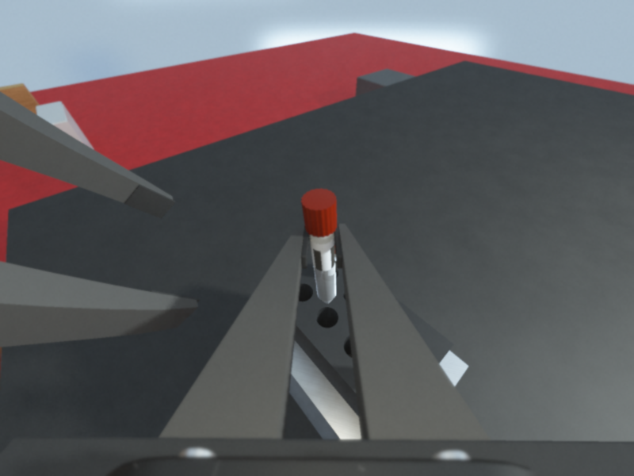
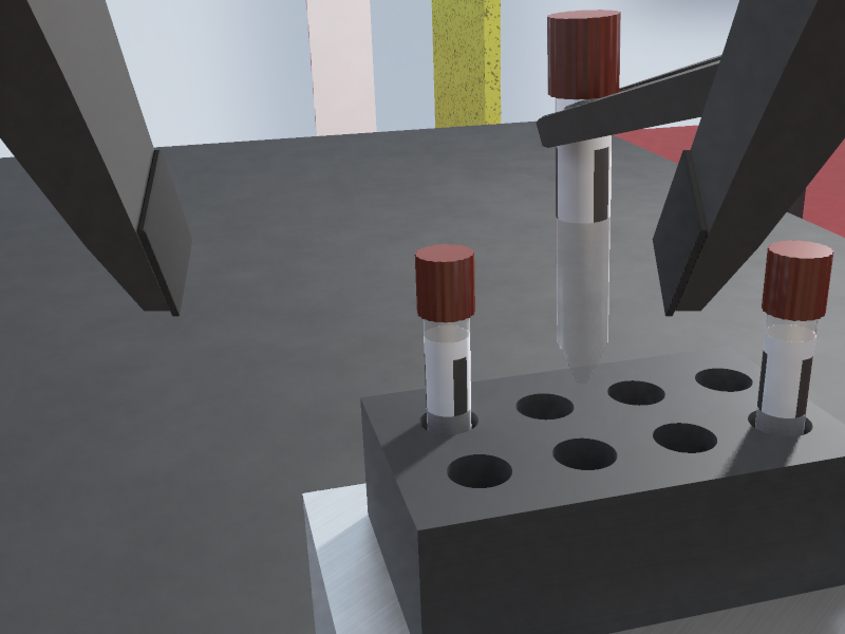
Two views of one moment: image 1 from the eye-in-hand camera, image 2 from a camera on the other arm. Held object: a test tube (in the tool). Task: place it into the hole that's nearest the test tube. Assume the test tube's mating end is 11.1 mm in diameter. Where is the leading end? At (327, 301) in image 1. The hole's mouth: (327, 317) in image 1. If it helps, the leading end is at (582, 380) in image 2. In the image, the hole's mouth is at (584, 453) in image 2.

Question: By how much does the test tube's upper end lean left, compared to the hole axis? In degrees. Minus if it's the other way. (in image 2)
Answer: 1
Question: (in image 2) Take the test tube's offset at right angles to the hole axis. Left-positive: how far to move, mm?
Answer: -1.0 mm
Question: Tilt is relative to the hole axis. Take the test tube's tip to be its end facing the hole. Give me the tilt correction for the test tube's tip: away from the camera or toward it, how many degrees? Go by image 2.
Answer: Toward the camera, 3°
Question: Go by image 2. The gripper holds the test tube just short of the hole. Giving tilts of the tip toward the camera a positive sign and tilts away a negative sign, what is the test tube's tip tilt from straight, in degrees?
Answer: -3°
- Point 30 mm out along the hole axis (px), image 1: (327, 292)
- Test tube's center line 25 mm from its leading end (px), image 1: (325, 277)
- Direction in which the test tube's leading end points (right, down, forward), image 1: [0.07, 0.69, 0.72]
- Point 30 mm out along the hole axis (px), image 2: (588, 332)
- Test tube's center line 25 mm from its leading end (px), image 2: (582, 276)
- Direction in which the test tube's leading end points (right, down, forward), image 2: [0.07, 0.91, 0.40]
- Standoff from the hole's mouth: 18.3 mm
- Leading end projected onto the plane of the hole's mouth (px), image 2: (580, 452)
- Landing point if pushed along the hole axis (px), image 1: (326, 315)
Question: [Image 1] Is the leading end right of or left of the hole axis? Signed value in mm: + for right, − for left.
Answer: -0.1
